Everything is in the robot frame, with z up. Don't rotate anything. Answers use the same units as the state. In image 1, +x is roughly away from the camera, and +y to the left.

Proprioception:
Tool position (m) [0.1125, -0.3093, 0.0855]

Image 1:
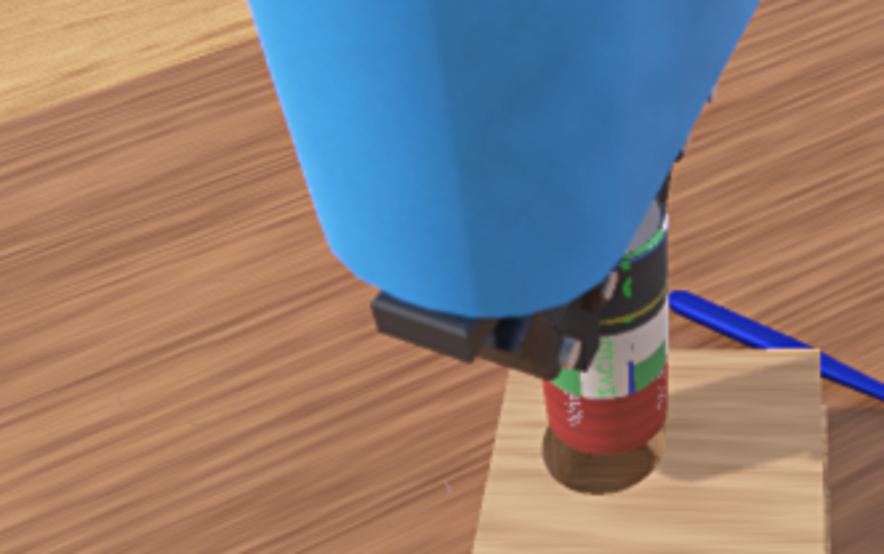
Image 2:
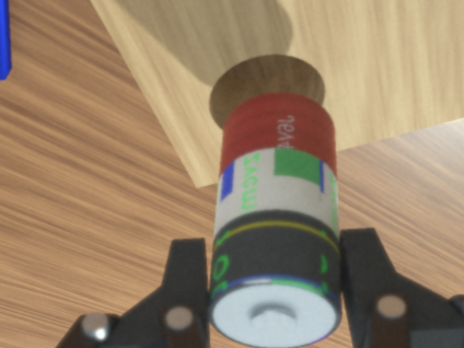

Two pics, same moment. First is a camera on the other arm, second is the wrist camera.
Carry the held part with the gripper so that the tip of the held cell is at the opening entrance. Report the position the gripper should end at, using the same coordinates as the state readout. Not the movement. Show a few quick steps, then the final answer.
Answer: Now at [0.1125, -0.3093, 0.0855]
Move by [0.0026, 0.0030, -0.0151]
x: 0.1125 + 0.0026 = 0.1151
y: -0.3093 + 0.0030 = -0.3063
z: 0.0855 - 0.0151 = 0.0704
So: [0.1151, -0.3063, 0.0704]
